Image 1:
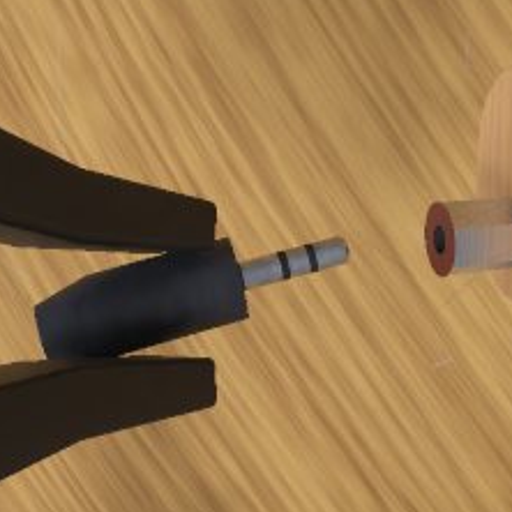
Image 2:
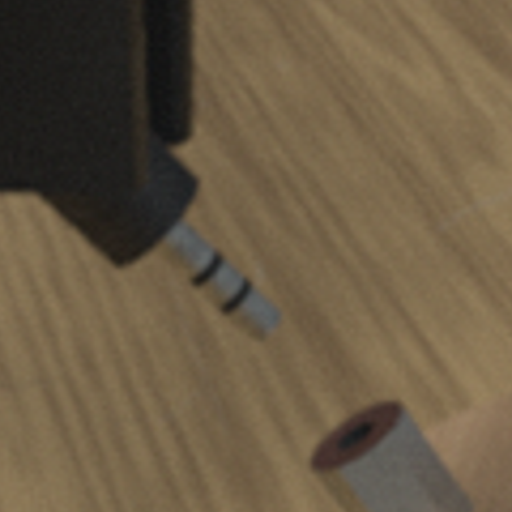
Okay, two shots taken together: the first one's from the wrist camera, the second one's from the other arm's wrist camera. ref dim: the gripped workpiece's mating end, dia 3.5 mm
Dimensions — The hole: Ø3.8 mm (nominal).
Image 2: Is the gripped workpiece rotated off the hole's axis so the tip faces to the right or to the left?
right
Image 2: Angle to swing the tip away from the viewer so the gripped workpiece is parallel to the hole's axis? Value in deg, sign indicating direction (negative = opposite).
-6
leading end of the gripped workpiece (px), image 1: [346, 248]
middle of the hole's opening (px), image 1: [439, 239]
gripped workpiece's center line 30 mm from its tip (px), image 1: [110, 313]
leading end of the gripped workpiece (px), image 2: [270, 329]
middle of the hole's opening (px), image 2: [355, 436]
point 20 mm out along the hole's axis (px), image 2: [224, 256]
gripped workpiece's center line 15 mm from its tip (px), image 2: [147, 213]
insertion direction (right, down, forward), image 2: [0.60, 0.75, 0.28]
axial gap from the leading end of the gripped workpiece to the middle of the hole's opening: 12.4 mm
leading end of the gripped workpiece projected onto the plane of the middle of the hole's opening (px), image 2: [350, 439]
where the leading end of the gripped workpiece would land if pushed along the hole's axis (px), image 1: [438, 239]
